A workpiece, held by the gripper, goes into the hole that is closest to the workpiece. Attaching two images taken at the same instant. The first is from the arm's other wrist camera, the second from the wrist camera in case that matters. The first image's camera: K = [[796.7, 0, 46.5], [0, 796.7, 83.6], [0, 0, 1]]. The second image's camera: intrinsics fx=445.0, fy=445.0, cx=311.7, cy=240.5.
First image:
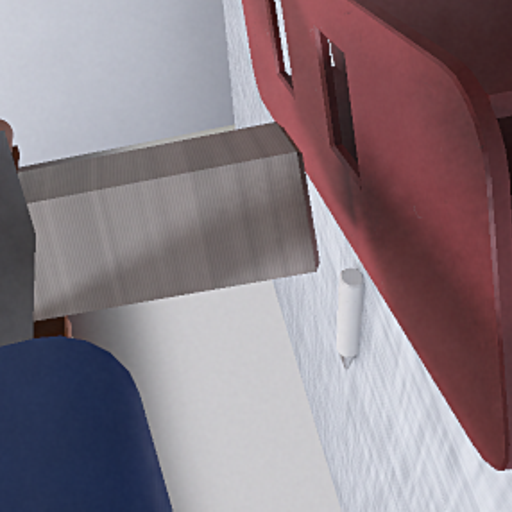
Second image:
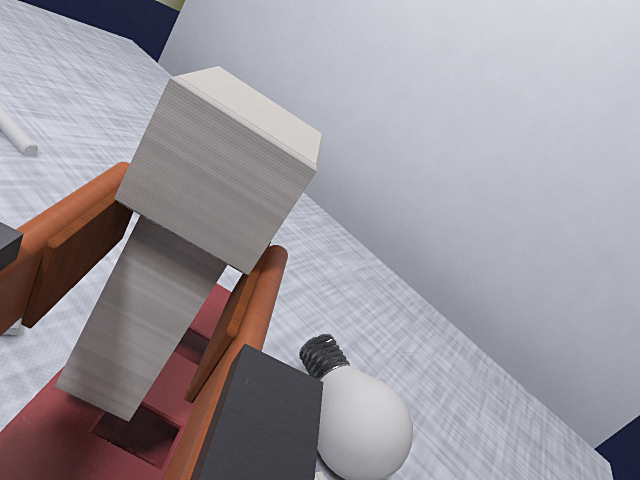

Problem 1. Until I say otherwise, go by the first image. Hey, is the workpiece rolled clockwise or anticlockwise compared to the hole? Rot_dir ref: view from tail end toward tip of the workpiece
Anticlockwise

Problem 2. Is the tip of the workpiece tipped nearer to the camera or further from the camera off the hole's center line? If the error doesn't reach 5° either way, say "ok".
ok

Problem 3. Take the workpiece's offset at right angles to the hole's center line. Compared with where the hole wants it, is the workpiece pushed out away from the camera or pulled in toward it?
Pushed out

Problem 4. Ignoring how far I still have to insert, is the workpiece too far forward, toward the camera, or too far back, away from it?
It's too far back.

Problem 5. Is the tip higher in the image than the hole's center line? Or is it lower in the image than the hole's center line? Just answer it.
Lower

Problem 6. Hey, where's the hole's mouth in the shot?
(336, 104)

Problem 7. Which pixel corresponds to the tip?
(301, 193)

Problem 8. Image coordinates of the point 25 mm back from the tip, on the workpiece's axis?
(177, 216)

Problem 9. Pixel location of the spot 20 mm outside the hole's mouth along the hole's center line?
(232, 125)

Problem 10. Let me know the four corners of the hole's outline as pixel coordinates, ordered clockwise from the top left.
(314, 29), (343, 56), (359, 185), (330, 146)

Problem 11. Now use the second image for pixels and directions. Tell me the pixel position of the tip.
(104, 386)

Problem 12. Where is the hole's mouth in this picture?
(139, 427)

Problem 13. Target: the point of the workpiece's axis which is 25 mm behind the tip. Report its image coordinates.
(133, 335)

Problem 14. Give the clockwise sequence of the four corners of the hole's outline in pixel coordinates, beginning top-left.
(120, 391), (182, 425), (161, 467), (91, 430)

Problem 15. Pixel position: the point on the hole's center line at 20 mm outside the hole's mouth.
(163, 391)

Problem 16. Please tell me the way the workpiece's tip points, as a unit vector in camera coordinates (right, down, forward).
[-0.54, 0.75, 0.38]

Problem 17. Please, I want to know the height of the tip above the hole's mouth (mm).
8.9 mm

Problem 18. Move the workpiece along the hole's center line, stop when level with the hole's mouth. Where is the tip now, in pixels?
(95, 402)

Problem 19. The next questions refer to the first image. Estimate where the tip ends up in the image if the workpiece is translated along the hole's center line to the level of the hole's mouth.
(346, 184)

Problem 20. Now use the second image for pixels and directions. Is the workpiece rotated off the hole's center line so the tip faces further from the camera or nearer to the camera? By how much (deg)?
0°
